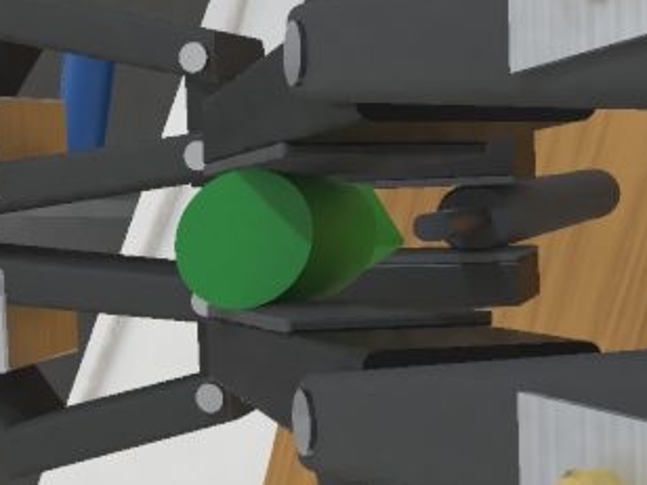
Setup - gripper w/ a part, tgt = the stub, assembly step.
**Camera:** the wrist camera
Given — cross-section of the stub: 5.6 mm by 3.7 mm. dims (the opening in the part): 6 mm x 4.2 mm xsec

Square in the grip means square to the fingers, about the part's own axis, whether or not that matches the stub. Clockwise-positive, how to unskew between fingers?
+31°

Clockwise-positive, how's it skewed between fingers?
-31°

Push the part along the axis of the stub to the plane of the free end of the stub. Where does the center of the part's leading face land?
[418, 223]

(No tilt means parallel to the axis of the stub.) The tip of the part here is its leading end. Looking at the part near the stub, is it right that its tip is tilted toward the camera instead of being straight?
No

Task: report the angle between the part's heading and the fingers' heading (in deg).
35

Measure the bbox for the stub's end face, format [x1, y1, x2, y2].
[412, 213, 452, 241]

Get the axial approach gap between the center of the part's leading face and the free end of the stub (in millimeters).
26.1

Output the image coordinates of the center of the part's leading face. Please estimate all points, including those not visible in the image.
[353, 236]

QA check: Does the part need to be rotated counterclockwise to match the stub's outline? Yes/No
No

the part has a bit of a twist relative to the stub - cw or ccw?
ccw

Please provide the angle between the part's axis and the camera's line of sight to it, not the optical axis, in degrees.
17

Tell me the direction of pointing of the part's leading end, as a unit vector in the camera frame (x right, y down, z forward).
[0.34, -0.01, 0.94]

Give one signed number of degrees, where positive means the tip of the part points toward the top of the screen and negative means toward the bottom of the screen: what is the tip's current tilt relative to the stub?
-3

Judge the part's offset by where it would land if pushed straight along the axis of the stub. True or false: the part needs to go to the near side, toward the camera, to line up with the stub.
True

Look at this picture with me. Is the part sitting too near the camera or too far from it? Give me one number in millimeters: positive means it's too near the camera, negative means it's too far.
-1.7 mm

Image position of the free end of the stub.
[432, 227]

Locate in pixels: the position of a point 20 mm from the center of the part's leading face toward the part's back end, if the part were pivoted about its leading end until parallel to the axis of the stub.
[289, 249]
